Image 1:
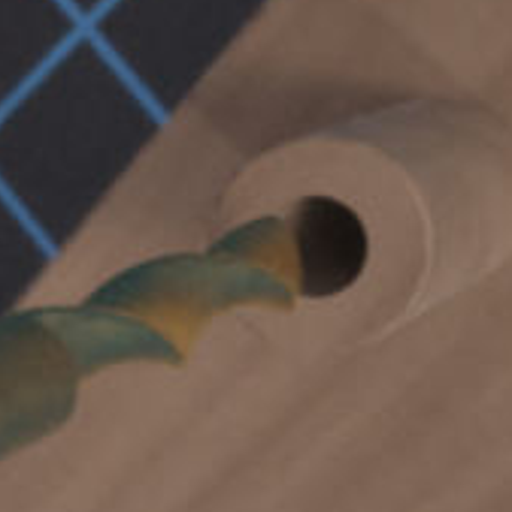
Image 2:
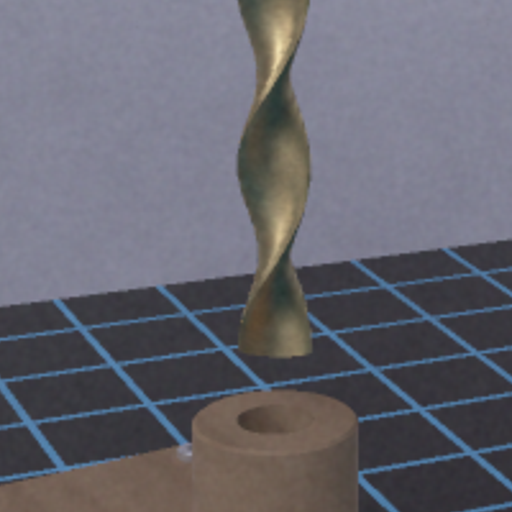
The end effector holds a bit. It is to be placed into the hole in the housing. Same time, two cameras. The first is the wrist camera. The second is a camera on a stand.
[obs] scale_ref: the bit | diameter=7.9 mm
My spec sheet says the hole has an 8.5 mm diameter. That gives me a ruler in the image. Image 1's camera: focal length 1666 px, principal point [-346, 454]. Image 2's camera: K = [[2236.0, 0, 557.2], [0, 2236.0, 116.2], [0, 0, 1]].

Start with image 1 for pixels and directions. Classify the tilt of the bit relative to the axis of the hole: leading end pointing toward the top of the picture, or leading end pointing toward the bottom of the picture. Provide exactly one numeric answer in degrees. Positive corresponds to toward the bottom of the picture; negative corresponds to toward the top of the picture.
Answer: 0

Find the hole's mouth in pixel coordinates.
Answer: [314, 246]

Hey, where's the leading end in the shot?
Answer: [277, 264]

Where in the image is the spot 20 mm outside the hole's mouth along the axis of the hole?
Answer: [214, 291]

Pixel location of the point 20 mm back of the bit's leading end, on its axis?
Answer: [167, 313]

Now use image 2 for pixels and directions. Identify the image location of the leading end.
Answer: [274, 350]

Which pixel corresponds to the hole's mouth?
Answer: [275, 419]

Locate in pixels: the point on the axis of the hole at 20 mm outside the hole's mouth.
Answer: [274, 244]

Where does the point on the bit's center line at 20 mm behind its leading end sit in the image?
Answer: [273, 172]

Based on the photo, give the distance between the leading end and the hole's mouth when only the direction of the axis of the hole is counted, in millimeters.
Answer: 7.9

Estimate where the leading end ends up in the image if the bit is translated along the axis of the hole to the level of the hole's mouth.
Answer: [275, 419]

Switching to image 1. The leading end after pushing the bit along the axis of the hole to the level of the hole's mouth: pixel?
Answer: [314, 247]
